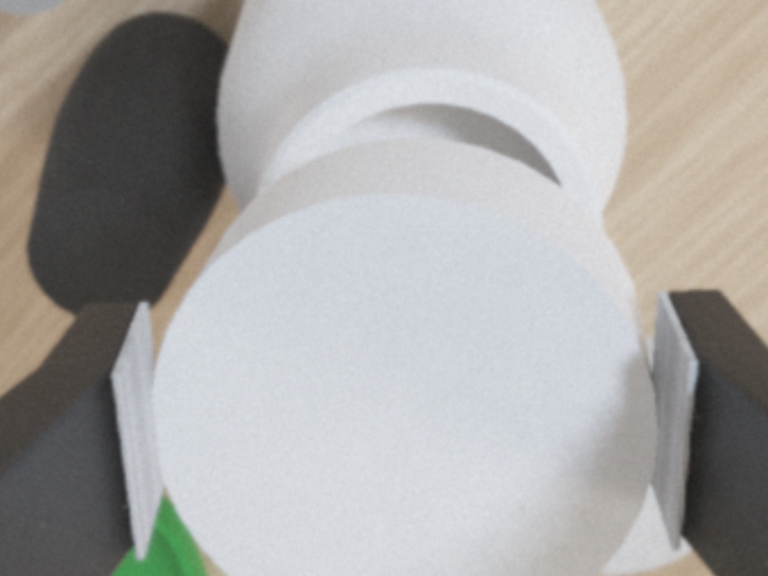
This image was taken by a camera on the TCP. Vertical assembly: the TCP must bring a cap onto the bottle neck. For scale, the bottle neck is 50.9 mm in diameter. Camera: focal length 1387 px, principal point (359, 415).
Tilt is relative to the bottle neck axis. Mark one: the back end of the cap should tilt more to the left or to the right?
right
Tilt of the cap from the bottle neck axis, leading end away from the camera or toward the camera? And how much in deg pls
away, 6°
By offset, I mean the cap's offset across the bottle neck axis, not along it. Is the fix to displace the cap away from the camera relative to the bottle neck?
Yes
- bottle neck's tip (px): (427, 240)
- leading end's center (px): (415, 358)
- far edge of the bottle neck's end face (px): (433, 383)
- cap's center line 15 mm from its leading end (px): (404, 412)
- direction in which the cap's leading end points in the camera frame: [0.12, -0.44, 0.89]
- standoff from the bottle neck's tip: 36.1 mm
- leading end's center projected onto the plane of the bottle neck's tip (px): (411, 234)
